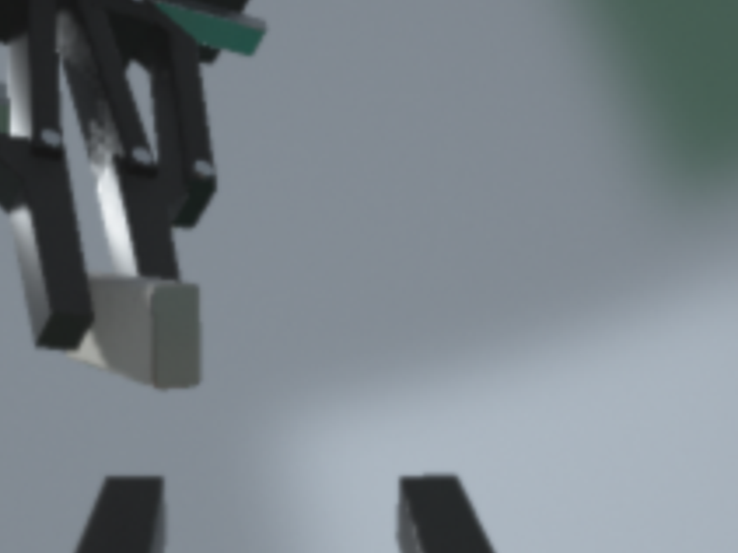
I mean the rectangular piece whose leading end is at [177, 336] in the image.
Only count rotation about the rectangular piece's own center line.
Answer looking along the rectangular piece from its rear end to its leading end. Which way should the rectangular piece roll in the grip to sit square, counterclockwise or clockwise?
counterclockwise
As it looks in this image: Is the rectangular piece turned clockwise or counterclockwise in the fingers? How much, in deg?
10° counterclockwise
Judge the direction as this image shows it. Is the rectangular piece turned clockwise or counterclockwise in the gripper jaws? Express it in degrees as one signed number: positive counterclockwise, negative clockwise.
+10
